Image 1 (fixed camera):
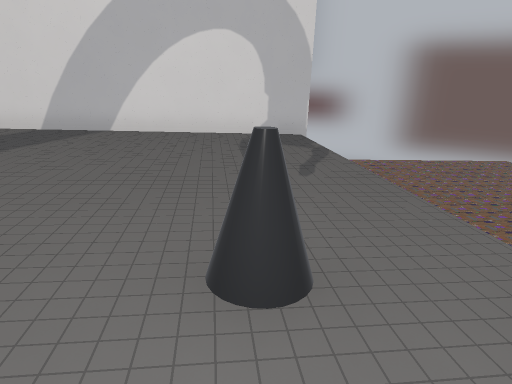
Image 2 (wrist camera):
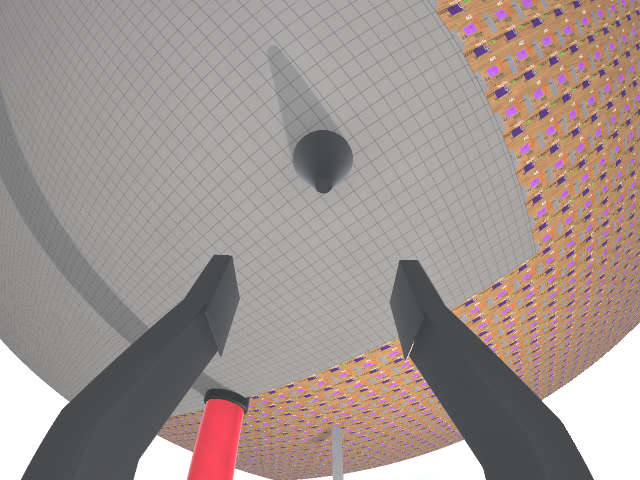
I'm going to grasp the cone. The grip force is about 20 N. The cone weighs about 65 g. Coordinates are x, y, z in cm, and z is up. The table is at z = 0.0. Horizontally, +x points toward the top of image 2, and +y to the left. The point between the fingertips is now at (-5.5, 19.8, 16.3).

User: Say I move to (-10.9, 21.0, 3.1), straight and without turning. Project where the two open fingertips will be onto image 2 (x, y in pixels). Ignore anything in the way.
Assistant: (270, 235) and (339, 237)

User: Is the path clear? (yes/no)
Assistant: yes
